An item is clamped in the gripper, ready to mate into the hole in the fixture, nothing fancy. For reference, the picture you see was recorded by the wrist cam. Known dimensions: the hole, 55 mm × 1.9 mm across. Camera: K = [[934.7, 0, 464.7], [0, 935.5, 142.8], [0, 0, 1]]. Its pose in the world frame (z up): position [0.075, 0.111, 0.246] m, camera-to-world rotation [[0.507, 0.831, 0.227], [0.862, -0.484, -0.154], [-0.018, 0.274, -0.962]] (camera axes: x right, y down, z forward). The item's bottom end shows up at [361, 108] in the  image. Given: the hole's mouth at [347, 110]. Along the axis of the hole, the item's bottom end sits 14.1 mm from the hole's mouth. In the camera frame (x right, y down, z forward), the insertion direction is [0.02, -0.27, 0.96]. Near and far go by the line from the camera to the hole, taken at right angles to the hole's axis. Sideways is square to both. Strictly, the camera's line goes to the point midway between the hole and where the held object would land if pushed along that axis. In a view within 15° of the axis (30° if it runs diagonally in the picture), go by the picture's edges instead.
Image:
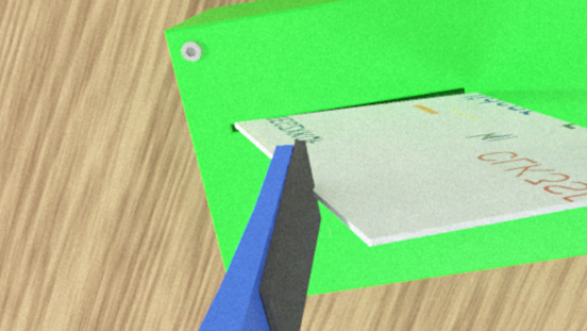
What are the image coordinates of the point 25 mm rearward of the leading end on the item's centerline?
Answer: [402, 128]

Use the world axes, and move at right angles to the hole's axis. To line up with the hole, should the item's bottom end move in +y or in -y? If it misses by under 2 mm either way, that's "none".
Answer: -y

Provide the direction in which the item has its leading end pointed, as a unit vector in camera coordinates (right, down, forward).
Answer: [-0.41, -0.18, 0.89]

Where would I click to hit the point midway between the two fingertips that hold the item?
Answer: [509, 175]

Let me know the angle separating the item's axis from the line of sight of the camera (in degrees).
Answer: 20.1

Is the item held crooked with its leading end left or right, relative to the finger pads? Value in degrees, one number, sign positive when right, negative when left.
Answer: -26.5

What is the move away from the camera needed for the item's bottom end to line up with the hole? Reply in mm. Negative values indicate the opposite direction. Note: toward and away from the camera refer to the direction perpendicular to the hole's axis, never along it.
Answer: 6.0

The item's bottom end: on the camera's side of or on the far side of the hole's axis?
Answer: Camera's side

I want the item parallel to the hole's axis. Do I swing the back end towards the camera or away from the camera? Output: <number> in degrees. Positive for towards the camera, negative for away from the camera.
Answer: -16.6

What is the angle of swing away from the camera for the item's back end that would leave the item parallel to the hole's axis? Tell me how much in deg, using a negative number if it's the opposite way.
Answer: 16.6

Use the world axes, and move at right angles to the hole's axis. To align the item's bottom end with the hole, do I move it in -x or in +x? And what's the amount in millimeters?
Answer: 0.8 mm +x

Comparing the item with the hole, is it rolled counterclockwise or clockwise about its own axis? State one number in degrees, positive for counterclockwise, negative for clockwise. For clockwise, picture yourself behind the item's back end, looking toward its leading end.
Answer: -7.4

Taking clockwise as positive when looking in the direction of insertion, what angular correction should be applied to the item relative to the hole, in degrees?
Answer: -7.4°

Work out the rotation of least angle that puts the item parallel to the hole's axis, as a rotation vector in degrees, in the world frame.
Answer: [24, -9, 0]

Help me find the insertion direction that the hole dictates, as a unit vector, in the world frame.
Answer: [0.00, 0.00, -1.00]

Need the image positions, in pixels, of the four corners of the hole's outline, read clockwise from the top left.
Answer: [232, 124], [462, 88], [463, 96], [233, 132]

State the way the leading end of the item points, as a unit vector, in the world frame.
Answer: [-0.16, -0.40, -0.90]

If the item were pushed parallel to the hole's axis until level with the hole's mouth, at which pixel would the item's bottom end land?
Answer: [369, 94]

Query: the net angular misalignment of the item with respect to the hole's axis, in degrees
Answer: 25.6
